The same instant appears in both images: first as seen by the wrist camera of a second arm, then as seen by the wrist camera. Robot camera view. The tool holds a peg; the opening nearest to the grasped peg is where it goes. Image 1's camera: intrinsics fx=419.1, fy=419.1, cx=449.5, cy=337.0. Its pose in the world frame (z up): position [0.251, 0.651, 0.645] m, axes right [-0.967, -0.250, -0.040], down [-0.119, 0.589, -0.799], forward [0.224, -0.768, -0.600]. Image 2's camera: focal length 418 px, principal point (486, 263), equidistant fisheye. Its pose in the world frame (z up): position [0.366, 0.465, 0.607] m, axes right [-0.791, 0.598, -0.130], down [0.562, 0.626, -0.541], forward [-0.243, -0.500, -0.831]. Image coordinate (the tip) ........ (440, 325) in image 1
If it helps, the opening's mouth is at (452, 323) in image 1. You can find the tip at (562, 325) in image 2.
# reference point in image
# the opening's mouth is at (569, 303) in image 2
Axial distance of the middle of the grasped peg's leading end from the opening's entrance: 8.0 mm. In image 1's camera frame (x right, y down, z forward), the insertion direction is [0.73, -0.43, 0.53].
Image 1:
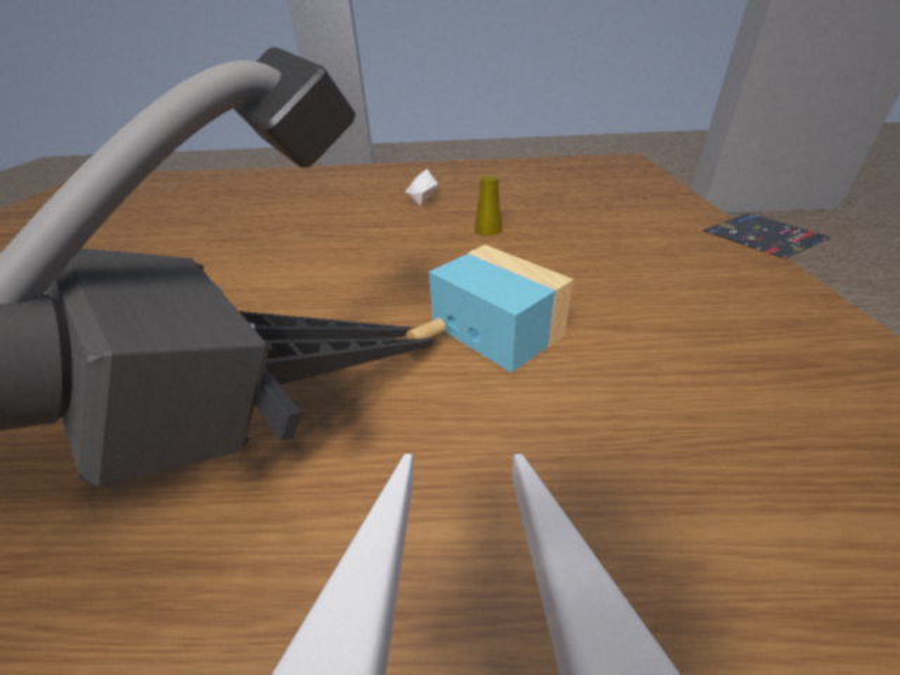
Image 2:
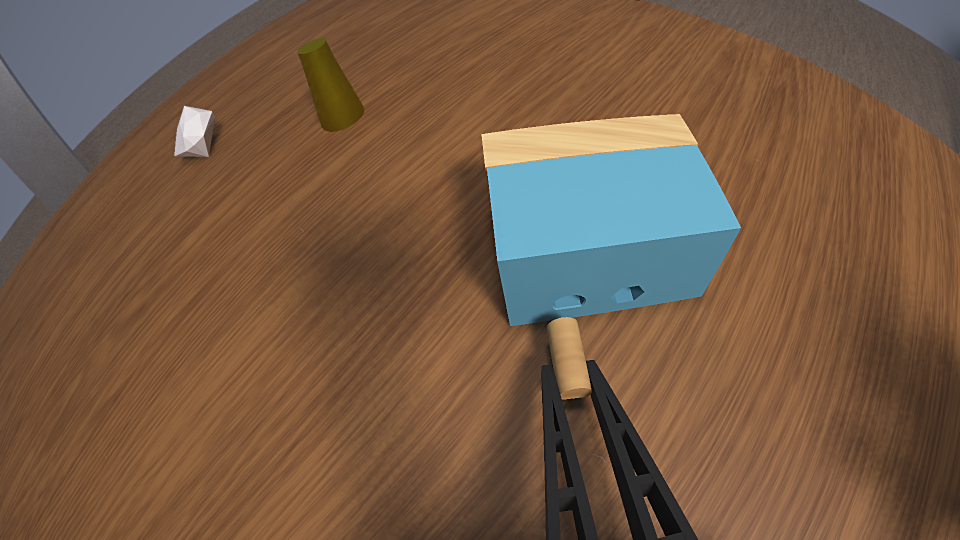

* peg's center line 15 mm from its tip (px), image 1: (423, 333)
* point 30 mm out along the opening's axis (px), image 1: (419, 341)
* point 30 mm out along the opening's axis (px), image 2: (584, 385)
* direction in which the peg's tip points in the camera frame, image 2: [-0.07, -0.77, 0.64]
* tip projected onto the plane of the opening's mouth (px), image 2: (558, 304)
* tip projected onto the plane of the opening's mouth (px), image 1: (448, 320)
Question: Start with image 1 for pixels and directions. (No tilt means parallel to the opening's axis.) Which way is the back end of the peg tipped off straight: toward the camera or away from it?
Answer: The back end is tipped toward the camera.
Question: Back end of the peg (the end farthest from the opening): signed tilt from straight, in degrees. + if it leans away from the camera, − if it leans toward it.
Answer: -4°
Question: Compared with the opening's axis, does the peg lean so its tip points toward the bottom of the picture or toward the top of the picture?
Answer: down
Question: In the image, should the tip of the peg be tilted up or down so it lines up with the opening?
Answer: up
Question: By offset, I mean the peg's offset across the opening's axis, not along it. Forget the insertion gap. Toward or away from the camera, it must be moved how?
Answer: Toward the camera
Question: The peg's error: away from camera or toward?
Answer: Away from the camera.
